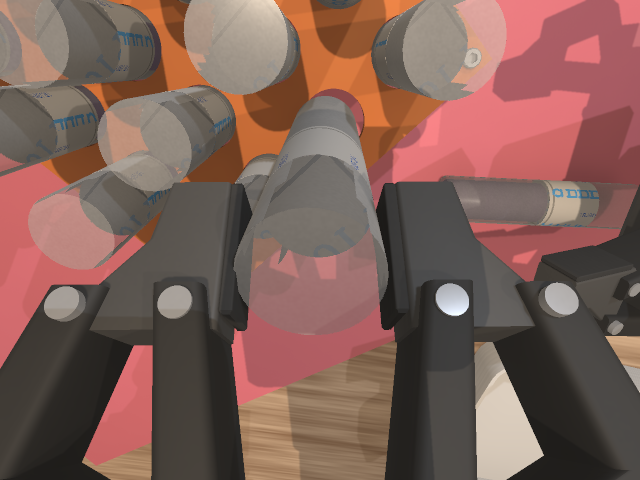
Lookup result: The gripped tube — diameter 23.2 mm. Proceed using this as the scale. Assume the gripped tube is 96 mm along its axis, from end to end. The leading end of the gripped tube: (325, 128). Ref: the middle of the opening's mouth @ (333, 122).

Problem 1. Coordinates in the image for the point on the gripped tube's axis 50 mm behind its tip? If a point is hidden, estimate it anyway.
(320, 173)
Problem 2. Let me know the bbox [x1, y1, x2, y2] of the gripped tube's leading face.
[297, 99, 352, 155]
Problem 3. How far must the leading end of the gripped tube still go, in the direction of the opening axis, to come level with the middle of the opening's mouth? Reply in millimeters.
Hard to tell when looking along the axis: about 0 to 10 mm. A look from the side would help.
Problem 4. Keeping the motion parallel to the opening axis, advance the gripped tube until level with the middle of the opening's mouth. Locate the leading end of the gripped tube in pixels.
(324, 126)
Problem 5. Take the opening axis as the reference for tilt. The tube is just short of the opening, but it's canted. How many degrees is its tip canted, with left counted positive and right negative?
-2°
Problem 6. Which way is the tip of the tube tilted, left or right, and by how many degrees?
Right, 2 degrees
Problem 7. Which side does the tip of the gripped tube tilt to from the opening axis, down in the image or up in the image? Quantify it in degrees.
up, 4°
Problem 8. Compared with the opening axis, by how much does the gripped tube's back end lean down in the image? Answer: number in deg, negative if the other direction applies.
4
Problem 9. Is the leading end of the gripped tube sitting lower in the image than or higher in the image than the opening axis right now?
lower
